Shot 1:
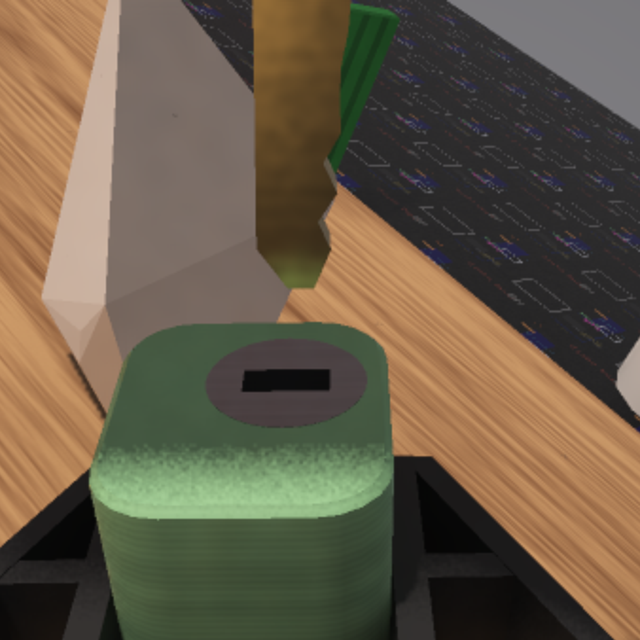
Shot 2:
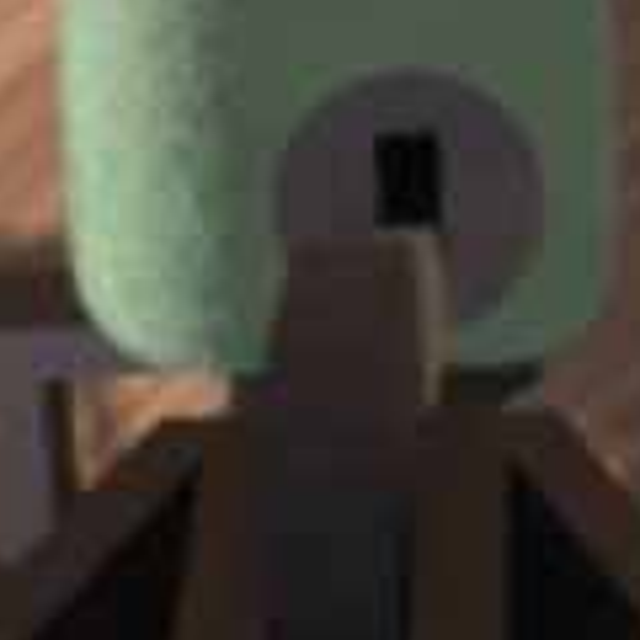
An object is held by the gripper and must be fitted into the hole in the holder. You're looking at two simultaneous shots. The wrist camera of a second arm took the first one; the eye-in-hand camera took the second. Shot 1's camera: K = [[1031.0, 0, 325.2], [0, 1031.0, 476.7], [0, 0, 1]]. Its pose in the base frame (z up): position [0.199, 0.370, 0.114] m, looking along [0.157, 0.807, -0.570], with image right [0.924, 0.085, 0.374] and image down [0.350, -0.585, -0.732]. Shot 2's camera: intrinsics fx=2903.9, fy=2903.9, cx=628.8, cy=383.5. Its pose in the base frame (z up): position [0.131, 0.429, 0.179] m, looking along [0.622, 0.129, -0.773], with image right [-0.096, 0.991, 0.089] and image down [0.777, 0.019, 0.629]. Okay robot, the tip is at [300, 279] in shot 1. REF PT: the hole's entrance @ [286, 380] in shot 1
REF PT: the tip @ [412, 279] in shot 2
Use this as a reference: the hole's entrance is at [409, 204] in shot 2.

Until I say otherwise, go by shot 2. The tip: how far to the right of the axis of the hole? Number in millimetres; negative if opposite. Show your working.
Tip at [412, 279], hole at [409, 204]
Gap along the axis ≈ 8.3 mm
Pushed straight in, it lands at [412, 234]
Its miss has a component of 2.1 px to the right
Scale that way ≈ 22.7 px/mm
Offset = 2.1 / 22.7 = 0.1 mm
Answer: 0.1
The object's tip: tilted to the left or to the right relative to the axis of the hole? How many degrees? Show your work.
Tip at [412, 279]
30 mm back along its center line: [368, 555]
If it were straight, that would be at [414, 504]
The difference has a component of 46.9 px to the left
At about 31.7 px/mm, that's 46.9 / 31.7 = 1.5 mm
Its back end leans asin(1.5 / 30) = 3° that way, so its tip points to the right
Answer: right, 3°
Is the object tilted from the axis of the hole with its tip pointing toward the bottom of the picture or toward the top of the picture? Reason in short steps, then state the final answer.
Tip at [412, 279]
30 mm back along its center line: [368, 555]
If it were straight, that would be at [414, 504]
The difference has a component of 50.9 px toward the bottom of the picture
At about 29.98 px/mm, that's 50.9 / 29.98 = 1.7 mm
Its back end leans asin(1.7 / 30) = 3° that way, so its tip points toward the top of the picture
Answer: up
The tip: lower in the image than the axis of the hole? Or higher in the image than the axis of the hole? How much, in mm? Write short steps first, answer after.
Tip at [412, 279], hole at [409, 204]
Gap along the axis ≈ 8.3 mm
Pushed straight in, it lands at [412, 234]
Its miss has a component of 30.4 px toward the bottom of the picture
Scale that way ≈ 22.14 px/mm
Offset = 30.4 / 22.14 = 1.4 mm
Answer: lower, 1.4 mm
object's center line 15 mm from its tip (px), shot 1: [304, 59]
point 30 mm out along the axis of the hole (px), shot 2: [410, 390]
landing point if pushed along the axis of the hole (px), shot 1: [304, 380]
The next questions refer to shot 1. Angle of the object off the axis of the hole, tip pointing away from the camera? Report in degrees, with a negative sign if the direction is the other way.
3
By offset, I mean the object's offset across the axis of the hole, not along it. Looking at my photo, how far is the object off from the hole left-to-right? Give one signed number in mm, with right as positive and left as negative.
+1.4 mm
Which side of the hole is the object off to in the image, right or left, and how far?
Right, 1.4 mm
